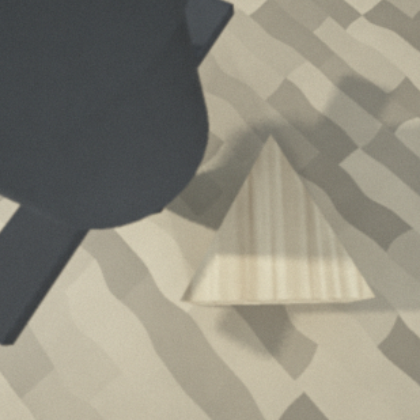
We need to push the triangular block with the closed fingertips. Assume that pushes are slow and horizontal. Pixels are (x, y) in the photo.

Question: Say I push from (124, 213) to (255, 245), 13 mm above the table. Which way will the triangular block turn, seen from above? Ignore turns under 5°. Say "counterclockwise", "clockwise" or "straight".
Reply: straight
